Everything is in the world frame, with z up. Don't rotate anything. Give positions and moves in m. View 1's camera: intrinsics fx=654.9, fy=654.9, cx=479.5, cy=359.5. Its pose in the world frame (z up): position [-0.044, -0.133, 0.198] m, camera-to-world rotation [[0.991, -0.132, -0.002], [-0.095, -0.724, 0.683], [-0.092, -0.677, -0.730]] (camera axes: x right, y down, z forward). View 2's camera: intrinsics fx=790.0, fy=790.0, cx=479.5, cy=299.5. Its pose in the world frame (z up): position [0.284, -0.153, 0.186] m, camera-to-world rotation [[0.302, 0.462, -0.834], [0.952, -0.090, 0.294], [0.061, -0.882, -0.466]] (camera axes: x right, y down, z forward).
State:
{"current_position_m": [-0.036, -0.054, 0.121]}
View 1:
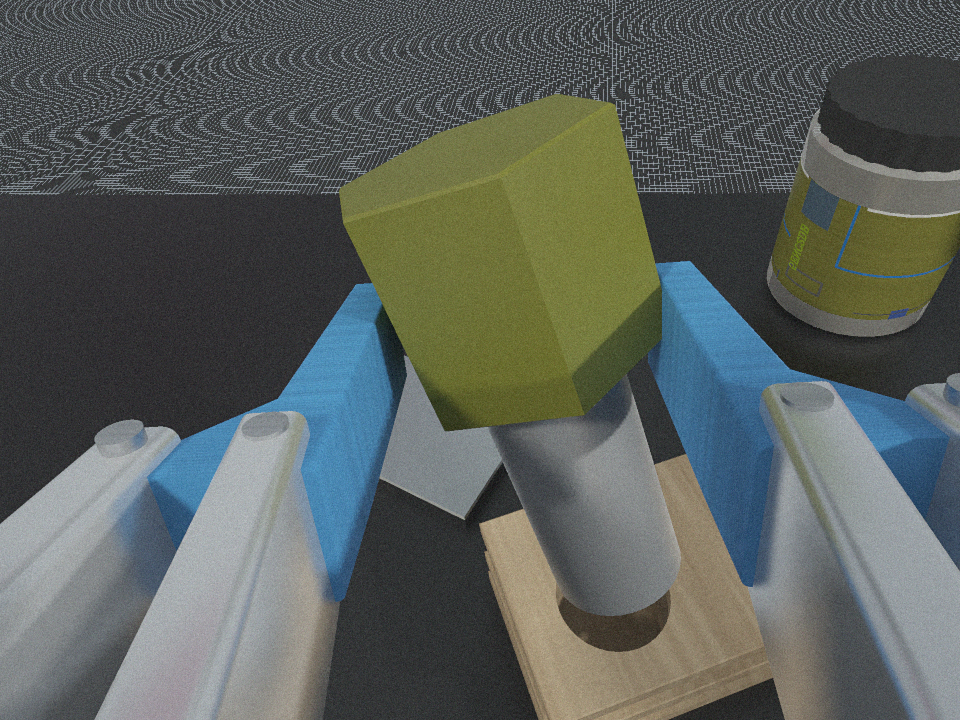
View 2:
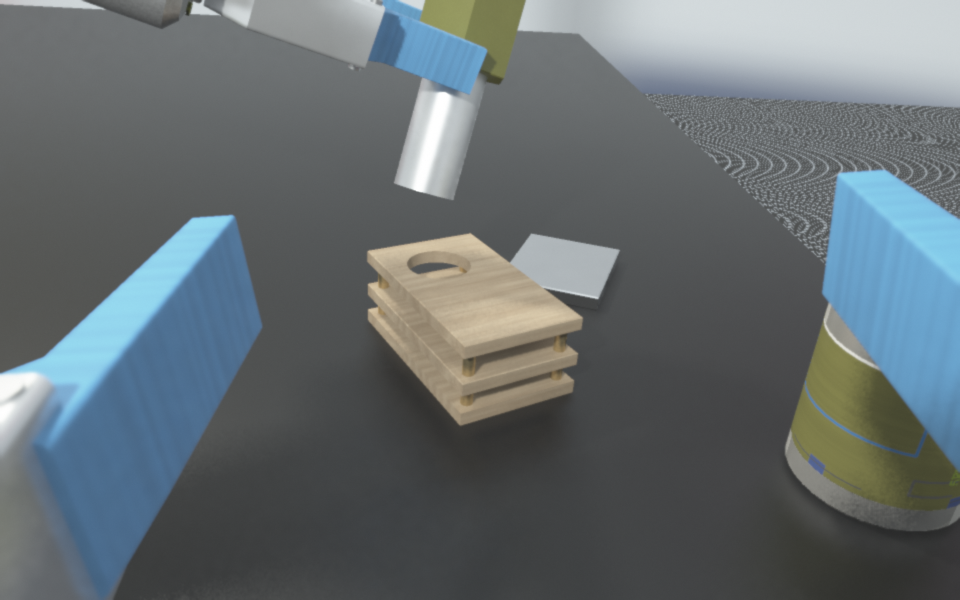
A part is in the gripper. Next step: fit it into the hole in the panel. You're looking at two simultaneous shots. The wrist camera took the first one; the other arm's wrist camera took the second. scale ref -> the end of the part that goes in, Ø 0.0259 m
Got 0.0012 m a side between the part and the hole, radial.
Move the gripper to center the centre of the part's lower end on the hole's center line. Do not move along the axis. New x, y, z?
[-0.033, -0.047, 0.121]
